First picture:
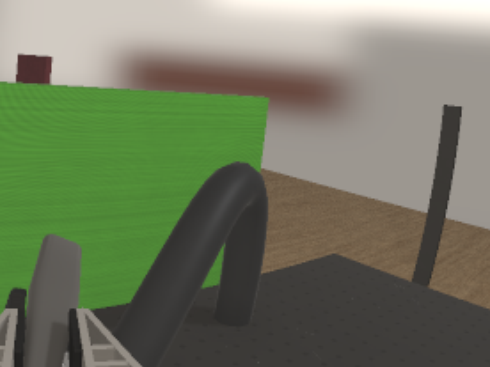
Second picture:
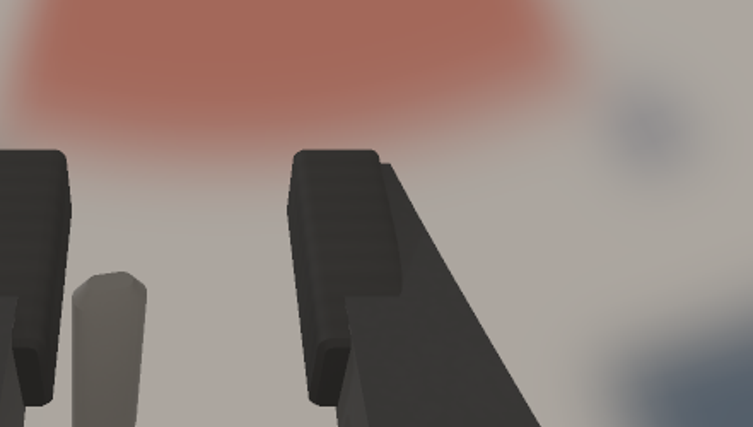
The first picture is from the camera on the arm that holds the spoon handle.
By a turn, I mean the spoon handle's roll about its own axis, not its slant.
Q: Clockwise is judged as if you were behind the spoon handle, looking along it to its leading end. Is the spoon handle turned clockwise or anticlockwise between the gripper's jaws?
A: clockwise
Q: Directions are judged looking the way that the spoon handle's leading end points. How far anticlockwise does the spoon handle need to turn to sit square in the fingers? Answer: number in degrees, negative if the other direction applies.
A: 22
